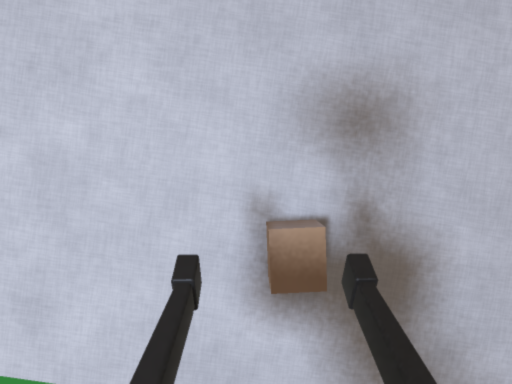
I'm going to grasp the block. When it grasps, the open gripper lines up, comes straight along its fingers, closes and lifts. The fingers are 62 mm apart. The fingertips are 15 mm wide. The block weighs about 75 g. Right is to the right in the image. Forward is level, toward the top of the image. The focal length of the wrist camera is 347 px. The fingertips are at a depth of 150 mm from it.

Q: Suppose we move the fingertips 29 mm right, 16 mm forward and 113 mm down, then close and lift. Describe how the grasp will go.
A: The fingers miss it, and close on air.

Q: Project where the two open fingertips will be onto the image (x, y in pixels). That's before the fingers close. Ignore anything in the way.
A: (260, 205) and (342, 205)

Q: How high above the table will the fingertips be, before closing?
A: 35 mm
